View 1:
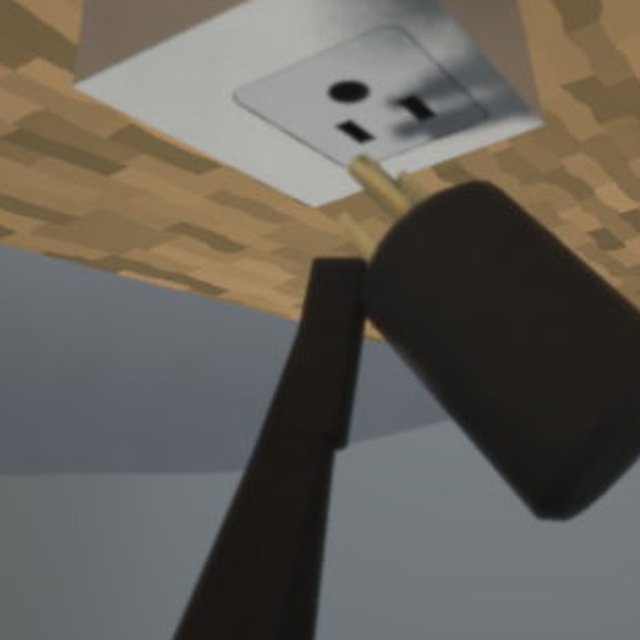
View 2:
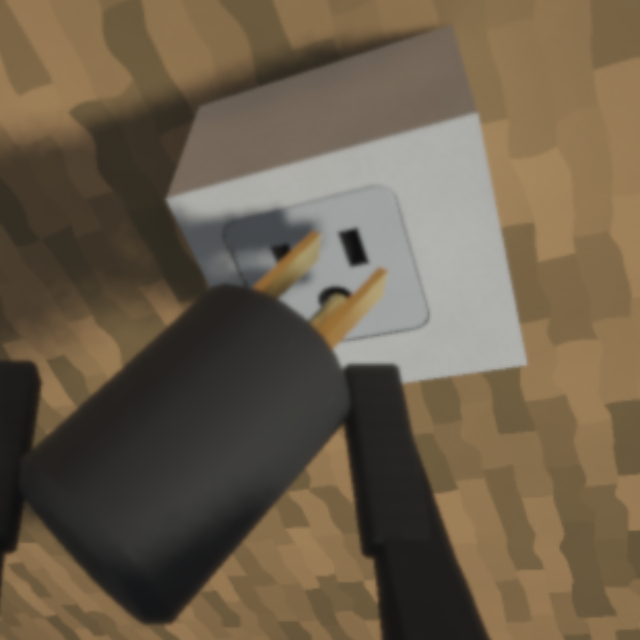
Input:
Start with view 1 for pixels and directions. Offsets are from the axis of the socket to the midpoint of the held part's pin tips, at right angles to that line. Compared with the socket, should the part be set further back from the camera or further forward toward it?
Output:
Further forward
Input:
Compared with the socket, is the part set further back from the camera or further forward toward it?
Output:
Further back
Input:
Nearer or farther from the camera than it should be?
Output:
farther
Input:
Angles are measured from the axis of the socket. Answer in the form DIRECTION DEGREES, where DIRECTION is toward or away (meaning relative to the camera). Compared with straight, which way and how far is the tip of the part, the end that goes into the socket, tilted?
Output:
away 18
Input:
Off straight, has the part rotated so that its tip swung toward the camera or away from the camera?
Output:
Away from the camera
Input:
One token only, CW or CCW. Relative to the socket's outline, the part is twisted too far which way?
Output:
CW
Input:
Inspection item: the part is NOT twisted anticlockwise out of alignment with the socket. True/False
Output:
True
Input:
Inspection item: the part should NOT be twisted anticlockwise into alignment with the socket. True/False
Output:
False
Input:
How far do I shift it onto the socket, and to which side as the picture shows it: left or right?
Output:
1.4 mm to the right
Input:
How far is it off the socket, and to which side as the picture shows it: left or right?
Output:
1.4 mm to the left
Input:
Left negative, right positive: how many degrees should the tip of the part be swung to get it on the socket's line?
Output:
31°
